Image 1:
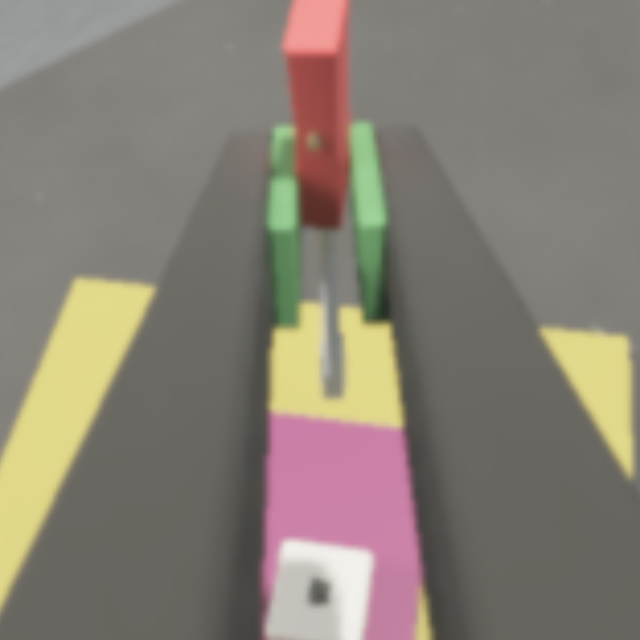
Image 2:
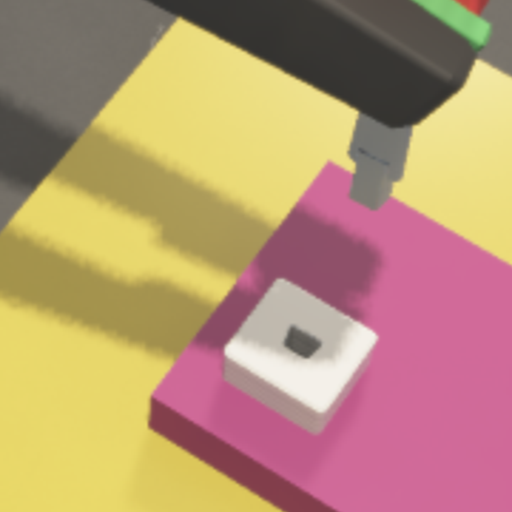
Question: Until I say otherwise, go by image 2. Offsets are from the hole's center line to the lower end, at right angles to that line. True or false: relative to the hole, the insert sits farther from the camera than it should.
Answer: False
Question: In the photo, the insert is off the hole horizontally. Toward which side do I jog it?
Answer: The left side
